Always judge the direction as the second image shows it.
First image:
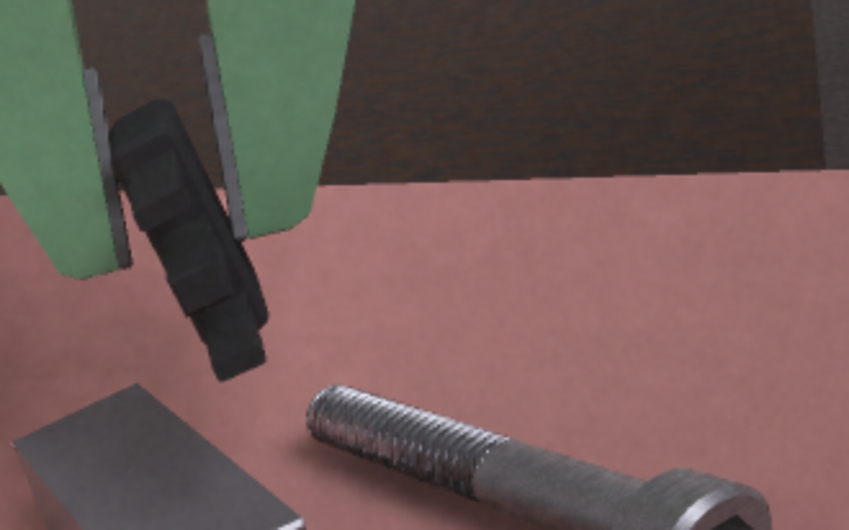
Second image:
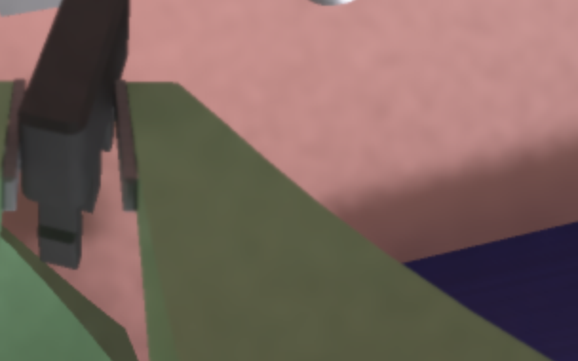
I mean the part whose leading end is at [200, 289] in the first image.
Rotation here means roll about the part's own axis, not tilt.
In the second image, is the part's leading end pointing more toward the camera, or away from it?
Away

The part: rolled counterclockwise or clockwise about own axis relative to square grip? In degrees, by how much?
Clockwise, 15°

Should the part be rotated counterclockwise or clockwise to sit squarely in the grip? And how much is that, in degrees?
Counterclockwise, 15°
